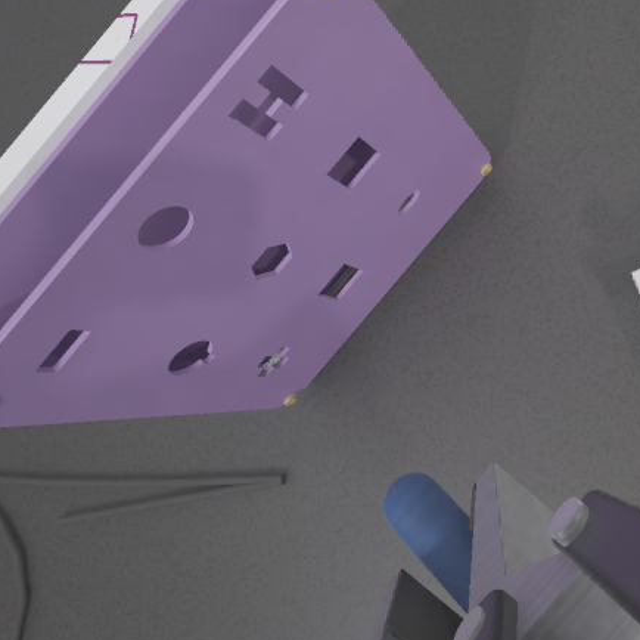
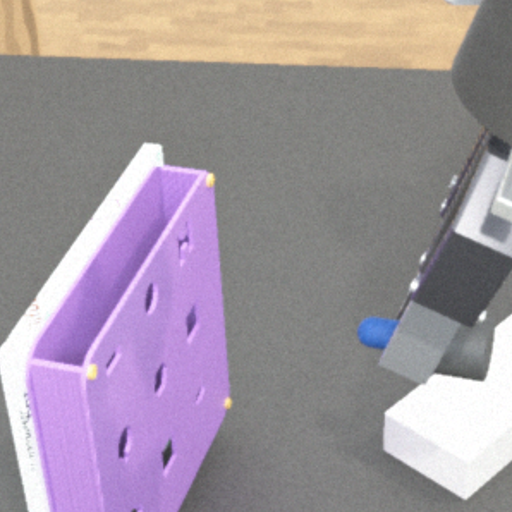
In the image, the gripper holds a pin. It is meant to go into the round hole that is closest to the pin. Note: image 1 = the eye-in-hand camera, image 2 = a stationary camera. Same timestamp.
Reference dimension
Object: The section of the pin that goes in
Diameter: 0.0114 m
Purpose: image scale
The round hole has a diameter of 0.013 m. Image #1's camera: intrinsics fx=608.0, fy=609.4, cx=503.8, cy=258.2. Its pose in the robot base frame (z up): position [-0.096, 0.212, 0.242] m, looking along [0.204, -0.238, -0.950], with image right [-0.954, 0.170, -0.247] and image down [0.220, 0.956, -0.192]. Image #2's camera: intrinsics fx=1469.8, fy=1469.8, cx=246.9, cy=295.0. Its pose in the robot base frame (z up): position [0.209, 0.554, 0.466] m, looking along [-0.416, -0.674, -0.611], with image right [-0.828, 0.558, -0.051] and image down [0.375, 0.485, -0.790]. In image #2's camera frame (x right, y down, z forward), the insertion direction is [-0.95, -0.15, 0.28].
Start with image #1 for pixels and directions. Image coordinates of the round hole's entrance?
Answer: (166, 228)
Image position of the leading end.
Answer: (394, 482)
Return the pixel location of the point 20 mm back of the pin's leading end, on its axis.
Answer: (467, 563)
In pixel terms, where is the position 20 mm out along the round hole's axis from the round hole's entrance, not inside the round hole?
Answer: (215, 282)
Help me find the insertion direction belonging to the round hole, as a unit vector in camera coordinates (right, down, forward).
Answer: [-0.72, -0.62, 0.31]
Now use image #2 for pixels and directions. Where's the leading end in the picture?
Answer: (358, 329)
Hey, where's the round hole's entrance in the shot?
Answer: (151, 298)
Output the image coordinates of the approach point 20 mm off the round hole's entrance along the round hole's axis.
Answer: (201, 306)
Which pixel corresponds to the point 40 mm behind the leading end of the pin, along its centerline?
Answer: (466, 347)
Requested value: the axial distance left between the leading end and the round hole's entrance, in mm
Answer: 80.7 mm
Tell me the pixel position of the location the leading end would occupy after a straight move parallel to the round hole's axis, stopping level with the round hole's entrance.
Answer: (151, 296)
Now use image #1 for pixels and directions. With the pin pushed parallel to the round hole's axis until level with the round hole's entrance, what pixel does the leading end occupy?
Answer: (165, 227)
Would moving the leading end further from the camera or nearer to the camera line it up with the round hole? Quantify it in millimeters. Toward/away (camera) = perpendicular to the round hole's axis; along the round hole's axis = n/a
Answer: Further, 0.8 mm
